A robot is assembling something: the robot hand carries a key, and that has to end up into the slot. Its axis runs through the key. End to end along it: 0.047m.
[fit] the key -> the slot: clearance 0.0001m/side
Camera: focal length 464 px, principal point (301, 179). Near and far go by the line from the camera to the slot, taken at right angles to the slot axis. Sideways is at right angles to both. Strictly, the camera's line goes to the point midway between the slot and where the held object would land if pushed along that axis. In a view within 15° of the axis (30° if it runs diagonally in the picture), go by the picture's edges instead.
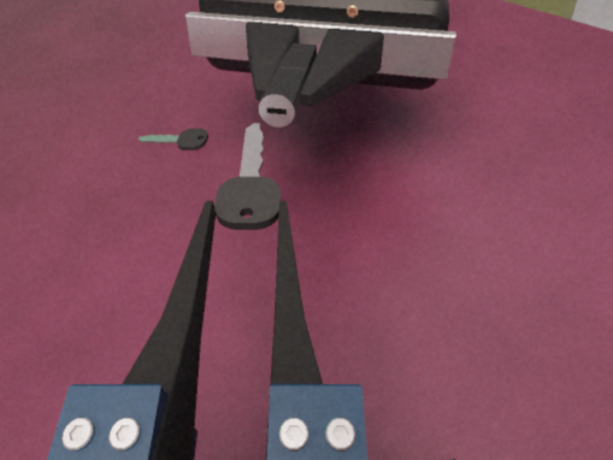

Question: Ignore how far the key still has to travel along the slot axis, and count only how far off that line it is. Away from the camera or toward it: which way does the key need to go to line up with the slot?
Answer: toward
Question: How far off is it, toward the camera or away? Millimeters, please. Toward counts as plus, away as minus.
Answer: -7.8 mm
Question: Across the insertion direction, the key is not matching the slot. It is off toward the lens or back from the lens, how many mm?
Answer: Back from the lens, 7.8 mm.
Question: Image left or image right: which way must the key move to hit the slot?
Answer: Image right
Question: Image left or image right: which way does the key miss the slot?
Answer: Image left
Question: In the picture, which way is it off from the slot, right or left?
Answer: left
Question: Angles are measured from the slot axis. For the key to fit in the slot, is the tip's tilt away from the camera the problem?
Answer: No
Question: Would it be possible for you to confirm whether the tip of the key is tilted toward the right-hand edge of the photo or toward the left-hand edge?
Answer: It is tilted toward the left-hand edge.
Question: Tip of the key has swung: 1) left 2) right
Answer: 1
